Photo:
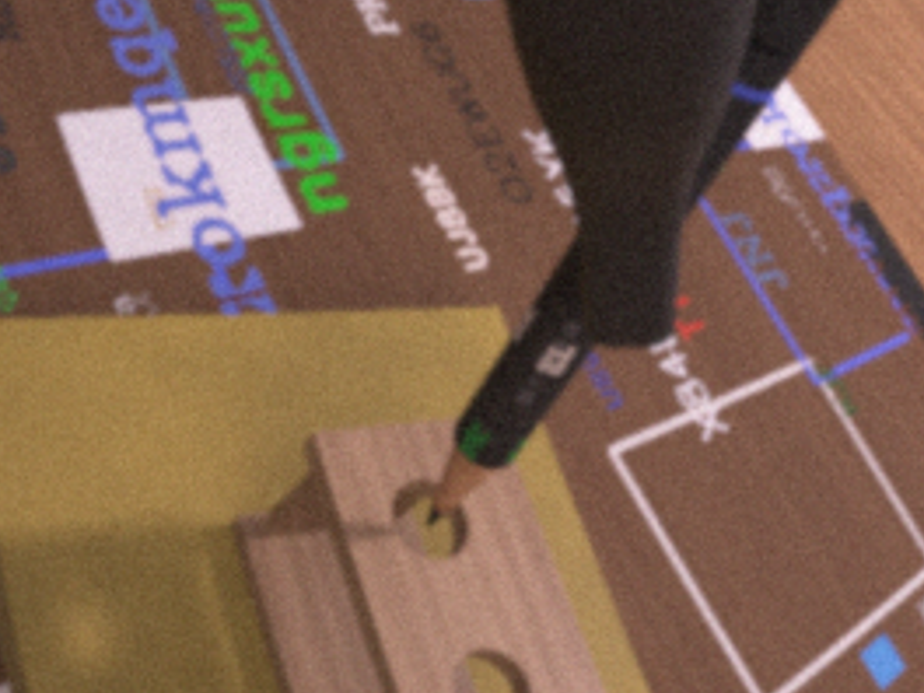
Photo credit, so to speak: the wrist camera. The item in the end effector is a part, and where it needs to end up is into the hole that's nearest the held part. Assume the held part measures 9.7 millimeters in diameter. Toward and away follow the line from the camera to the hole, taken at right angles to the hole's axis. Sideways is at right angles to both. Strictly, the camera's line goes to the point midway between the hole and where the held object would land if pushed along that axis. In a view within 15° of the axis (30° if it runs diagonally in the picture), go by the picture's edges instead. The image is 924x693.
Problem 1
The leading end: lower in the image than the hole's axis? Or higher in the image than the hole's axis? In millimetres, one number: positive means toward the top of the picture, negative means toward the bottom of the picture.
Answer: -0.4
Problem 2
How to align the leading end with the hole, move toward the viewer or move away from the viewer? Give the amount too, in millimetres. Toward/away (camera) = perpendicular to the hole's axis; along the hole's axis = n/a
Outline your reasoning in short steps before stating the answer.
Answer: Leading end at [428, 524], hole at [430, 519]
Gap along the axis ≈ 2.4 mm
Pushed straight in, it lands at [421, 529]
Its miss has a component of 13.0 px toward the viewer
Scale that way ≈ 5.11 px/mm
Offset = 13.0 / 5.11 = 2.5 mm
=> 2.5 mm away
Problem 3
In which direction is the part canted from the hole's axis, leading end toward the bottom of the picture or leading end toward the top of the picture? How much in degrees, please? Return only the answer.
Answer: 11 deg down
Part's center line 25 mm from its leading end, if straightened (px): [511, 458]
